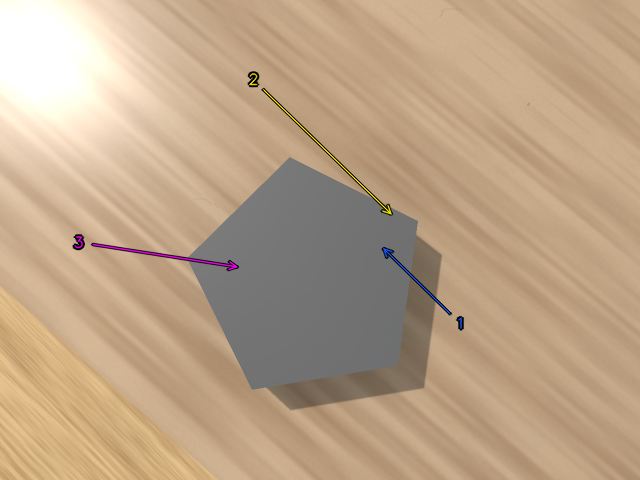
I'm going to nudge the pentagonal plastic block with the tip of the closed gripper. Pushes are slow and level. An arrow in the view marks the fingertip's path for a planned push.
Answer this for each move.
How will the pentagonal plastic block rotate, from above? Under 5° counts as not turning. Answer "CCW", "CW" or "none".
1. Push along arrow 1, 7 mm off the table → CCW
